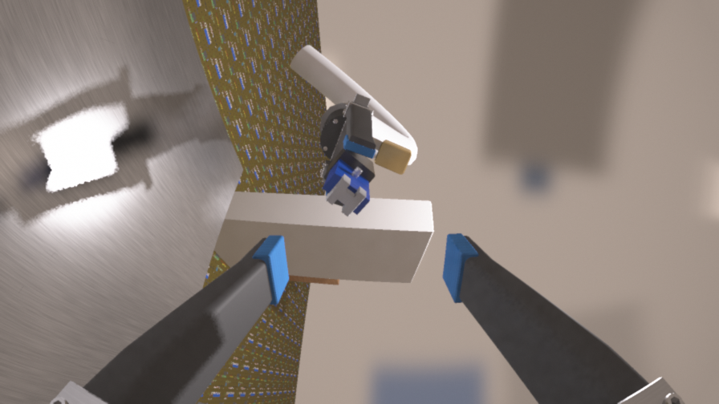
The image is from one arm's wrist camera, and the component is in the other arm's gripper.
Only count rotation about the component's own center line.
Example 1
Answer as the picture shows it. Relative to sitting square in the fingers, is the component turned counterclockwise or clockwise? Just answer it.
Clockwise
